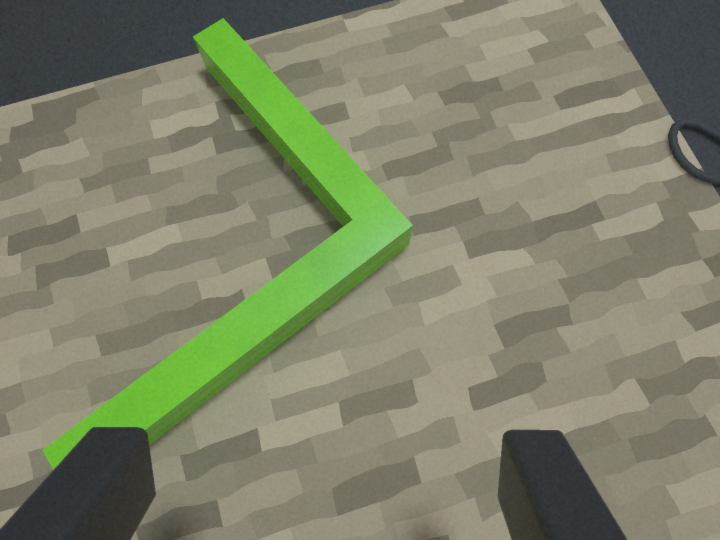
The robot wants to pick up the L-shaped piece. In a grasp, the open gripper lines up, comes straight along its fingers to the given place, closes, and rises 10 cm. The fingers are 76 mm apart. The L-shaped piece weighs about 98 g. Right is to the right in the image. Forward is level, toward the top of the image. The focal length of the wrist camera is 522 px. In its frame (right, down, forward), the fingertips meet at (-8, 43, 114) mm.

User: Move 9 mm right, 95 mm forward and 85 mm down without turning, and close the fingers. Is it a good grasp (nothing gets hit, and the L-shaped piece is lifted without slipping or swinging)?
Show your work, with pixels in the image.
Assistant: Open fingertips: (278, 222) and (455, 222)
Their height above the table: 13 mm
Way in: clear.
The fingers overlap it by 18 mm from their tips.
Width at the pads: 40 mm
Once gripped, the pads press on it about 20° from head-on.
Weight: about 98 g
Center of mass: (264, 238)
The pads can hold that.
Answer: Yes.

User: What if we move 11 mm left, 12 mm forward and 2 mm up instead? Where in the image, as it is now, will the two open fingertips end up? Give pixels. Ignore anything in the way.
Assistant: (109, 405) and (448, 407)
